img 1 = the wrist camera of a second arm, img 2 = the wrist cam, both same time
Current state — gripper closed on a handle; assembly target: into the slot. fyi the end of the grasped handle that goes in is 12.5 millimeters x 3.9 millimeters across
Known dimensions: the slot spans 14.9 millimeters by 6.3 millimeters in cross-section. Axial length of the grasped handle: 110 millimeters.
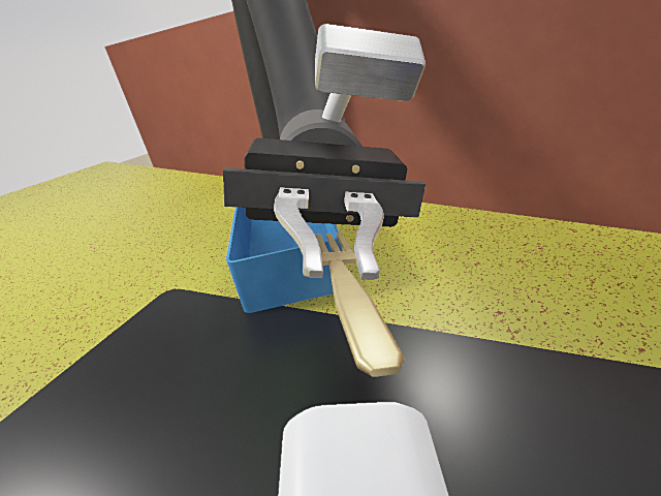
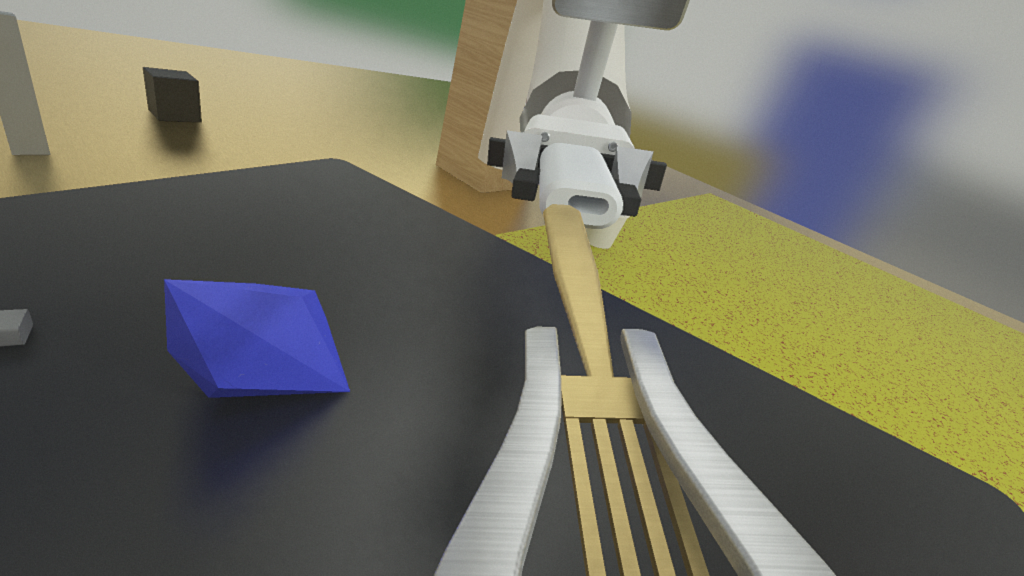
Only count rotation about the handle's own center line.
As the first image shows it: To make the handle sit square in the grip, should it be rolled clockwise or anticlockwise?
clockwise

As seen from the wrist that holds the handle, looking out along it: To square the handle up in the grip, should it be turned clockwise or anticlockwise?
anticlockwise
